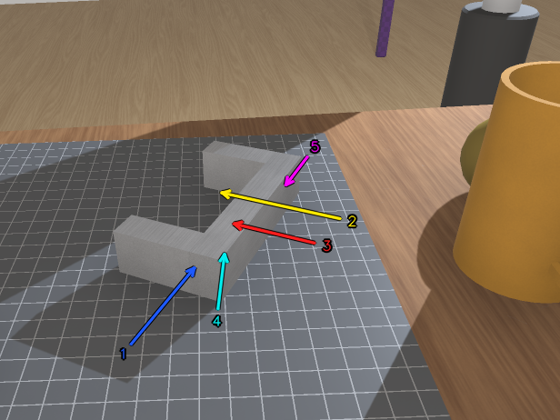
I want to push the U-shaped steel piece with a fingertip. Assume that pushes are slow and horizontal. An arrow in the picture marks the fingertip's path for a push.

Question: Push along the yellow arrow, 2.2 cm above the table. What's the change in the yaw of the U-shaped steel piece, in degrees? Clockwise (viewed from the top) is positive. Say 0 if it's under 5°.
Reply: -19
